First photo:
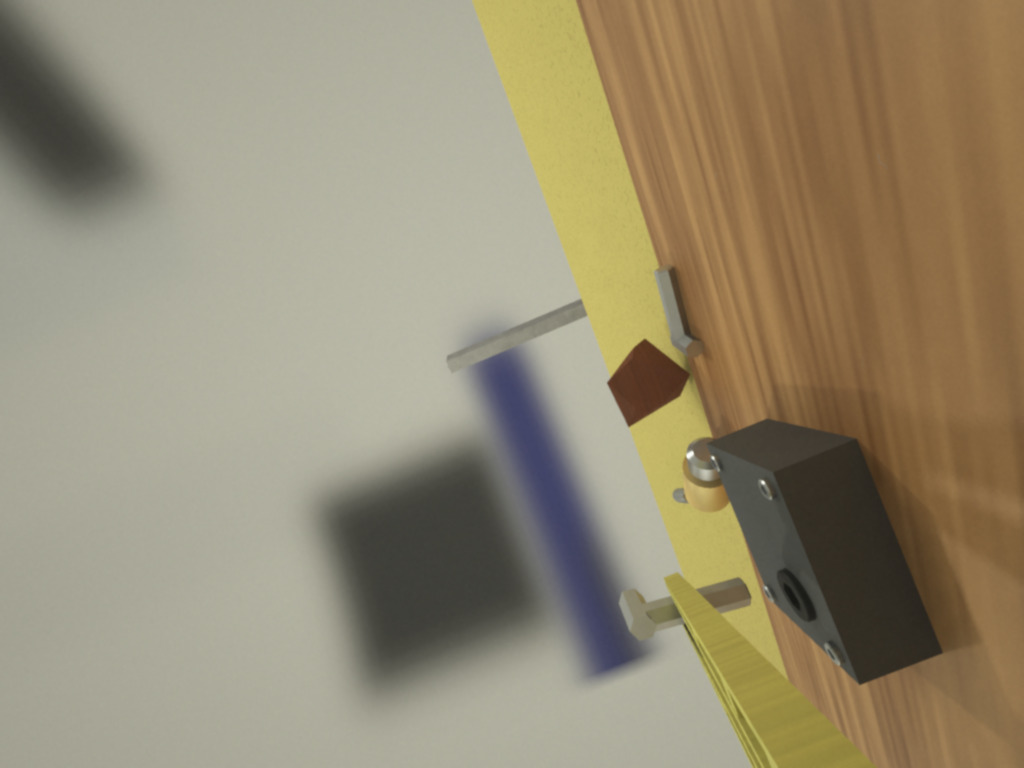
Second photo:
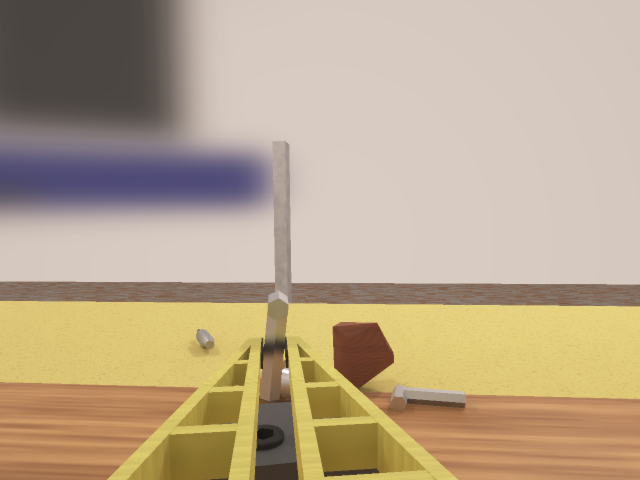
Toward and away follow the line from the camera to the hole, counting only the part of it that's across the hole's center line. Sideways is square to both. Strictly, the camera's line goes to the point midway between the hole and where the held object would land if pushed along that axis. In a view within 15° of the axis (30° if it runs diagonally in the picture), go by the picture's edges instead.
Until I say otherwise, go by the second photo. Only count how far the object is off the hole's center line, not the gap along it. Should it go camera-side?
Yes.

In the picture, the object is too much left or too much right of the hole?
Too much right

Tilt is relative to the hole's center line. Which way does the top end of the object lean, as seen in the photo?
Right

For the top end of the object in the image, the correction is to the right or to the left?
left

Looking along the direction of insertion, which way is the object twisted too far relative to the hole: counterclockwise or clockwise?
clockwise
